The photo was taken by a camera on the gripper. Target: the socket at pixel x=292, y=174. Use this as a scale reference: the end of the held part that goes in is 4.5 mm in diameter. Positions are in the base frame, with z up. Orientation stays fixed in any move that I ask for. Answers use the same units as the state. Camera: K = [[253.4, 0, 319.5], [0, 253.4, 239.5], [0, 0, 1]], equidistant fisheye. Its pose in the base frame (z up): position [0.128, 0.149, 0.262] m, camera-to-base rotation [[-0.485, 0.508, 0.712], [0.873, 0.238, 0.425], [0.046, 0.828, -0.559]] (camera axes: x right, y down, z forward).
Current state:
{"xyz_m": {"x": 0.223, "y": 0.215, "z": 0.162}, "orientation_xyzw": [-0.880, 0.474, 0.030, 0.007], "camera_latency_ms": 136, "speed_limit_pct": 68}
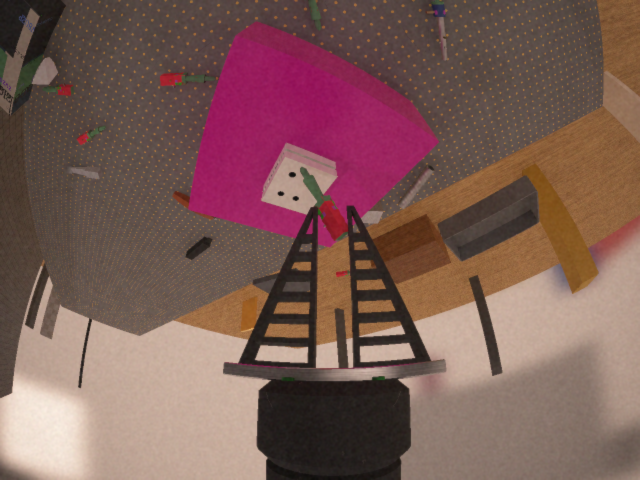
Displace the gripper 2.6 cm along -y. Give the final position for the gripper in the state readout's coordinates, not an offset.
{"x": 0.223, "y": 0.189, "z": 0.162}

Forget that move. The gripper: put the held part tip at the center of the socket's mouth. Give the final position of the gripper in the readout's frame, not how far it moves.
{"x": 0.235, "y": 0.214, "z": 0.158}
